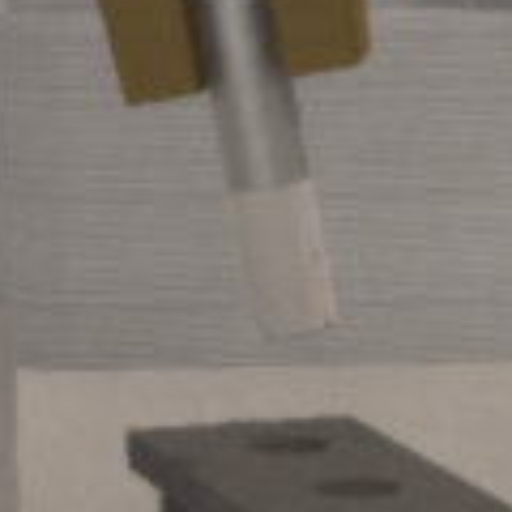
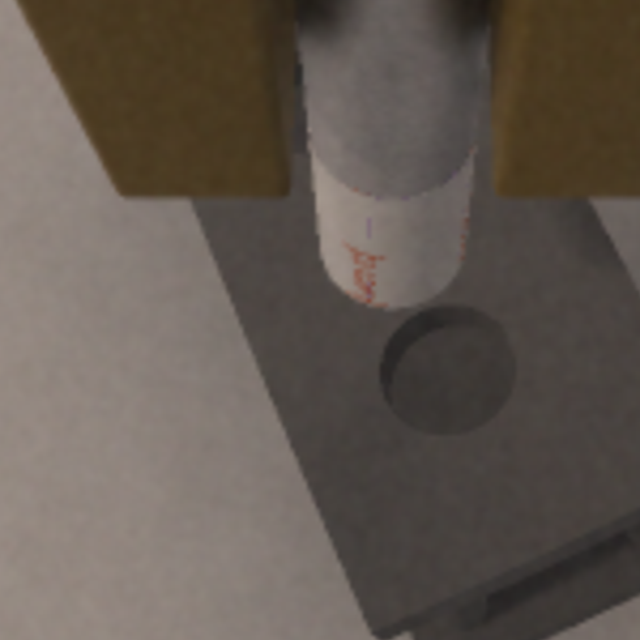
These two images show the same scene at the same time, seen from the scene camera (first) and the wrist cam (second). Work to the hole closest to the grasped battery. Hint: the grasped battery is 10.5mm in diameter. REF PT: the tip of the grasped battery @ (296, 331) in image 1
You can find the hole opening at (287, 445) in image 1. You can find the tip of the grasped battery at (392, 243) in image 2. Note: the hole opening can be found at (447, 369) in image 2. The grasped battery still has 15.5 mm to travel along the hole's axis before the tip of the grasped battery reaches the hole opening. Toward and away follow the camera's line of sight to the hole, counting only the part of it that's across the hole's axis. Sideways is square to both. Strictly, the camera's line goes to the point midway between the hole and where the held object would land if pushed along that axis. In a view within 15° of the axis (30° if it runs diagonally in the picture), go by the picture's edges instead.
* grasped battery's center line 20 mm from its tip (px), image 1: (267, 174)
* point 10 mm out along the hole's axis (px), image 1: (286, 367)
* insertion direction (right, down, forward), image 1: [0.01, 0.98, 0.18]
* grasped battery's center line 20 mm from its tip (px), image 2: (392, 113)
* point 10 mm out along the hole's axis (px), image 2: (428, 327)
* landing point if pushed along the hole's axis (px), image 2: (426, 315)
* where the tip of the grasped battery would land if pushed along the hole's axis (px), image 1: (297, 452)

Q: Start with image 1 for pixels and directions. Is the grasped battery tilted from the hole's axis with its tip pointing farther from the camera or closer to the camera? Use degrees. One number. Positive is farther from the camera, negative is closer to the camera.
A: 0

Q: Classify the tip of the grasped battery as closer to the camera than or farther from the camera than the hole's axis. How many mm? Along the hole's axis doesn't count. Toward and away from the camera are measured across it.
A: 4.8 mm closer

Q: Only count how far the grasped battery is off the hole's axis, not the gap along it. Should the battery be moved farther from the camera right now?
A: Yes

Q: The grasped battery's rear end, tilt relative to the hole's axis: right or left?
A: left
